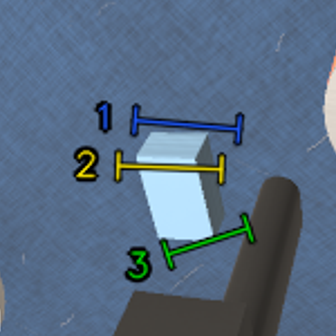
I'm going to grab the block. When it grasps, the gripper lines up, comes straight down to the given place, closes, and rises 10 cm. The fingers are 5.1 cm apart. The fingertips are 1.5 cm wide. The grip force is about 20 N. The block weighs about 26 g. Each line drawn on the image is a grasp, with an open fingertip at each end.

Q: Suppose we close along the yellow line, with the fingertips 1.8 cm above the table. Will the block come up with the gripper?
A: Yes
